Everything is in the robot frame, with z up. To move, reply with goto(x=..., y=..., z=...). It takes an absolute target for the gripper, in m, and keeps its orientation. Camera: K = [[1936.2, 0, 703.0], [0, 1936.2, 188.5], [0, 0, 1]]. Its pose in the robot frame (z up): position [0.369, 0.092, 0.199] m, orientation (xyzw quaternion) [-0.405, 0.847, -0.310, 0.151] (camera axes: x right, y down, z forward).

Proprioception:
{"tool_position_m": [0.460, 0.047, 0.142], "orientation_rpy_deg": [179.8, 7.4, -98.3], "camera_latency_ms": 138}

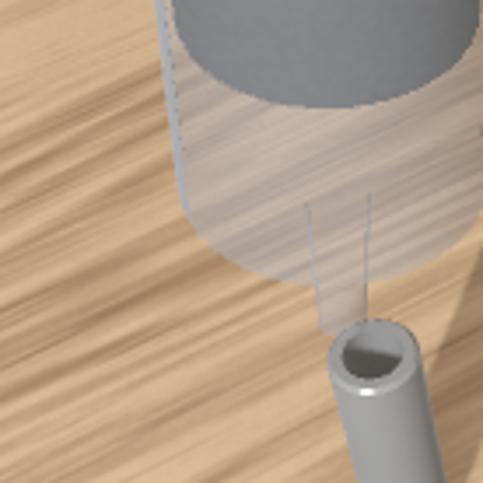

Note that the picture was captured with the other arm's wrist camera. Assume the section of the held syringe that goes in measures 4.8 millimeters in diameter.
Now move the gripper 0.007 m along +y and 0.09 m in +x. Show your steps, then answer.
Now at [0.460, 0.047, 0.142]
Move by [0.090, 0.007, 0.000]
x: 0.460 + 0.090 = 0.550
y: 0.047 + 0.007 = 0.054
z: 0.142 + 0.000 = 0.142
So: goto(x=0.550, y=0.054, z=0.142)
